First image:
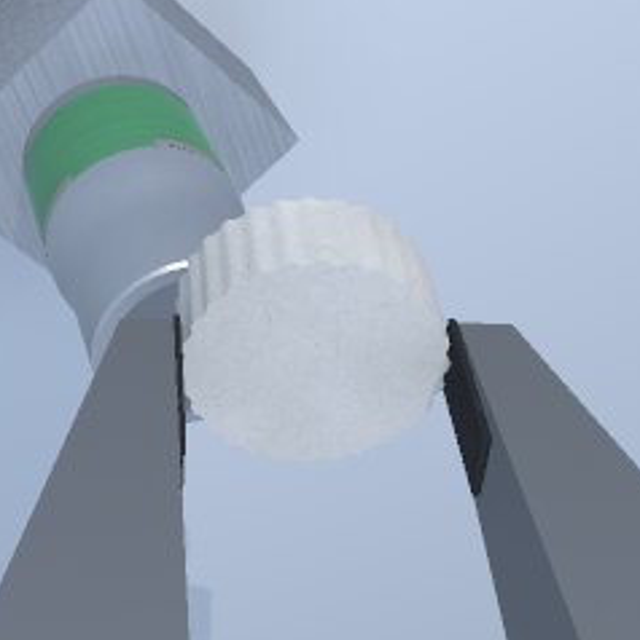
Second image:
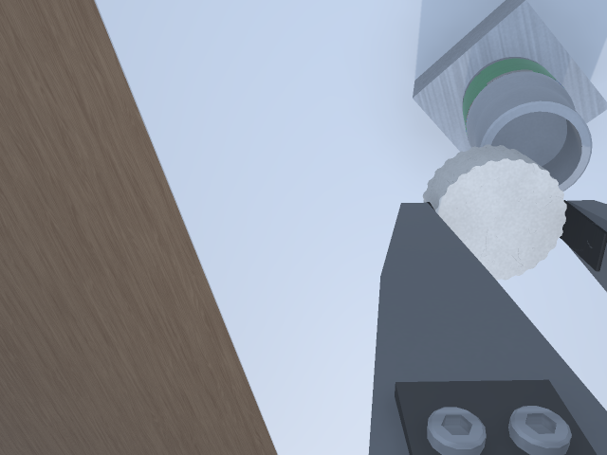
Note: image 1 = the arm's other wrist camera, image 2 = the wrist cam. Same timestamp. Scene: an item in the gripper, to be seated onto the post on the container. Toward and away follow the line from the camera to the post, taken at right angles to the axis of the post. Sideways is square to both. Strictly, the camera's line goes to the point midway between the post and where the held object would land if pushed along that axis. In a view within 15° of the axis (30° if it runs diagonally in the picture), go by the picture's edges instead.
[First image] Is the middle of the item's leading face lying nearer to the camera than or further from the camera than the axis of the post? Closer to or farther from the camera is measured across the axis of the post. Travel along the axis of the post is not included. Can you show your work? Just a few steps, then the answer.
The first image: leading end at (303, 299), post at (191, 346)
The second image: leading end at (482, 204), post at (534, 154)
Let g be the gap along the axis, d the offset away from the first image's camera, and s the offset to the right in the first image
s ≈ 17.4 mm
In the first image it looks -0.1 mm out along the axis: 0.64 g + 0.76 d - 0.05 s = -0.1
In the second image it looks 6.7 mm out along the axis: 0.38 g - 0.91 d - 0.15 s = 6.7
Solving: g = 8.9 mm, d = -6.5 mm
Answer: nearer
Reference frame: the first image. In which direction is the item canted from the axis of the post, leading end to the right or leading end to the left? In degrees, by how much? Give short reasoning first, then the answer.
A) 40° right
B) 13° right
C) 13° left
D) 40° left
Leading end at (303, 299)
10 mm back along its center line: (310, 347)
If it were straight, that would be at (327, 342)
The difference has a component of 16.8 px to the left
At about 7.49 px/mm, that's 16.8 / 7.49 = 2.2 mm
Its back end leans asin(2.2 / 10) = 13° that way, so its leading end points to the right
Answer: B
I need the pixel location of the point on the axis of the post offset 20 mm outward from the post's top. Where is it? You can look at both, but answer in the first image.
(228, 434)
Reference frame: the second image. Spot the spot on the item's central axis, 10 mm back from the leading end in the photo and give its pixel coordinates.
(494, 217)
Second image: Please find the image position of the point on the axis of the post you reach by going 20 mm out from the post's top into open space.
(548, 181)
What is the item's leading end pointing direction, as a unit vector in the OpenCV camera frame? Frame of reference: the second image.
[-0.01, -0.40, 0.92]
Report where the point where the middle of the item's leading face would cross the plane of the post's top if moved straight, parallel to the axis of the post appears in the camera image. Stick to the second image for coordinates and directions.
(479, 191)
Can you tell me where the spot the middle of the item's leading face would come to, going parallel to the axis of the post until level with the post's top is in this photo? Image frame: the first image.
(283, 264)
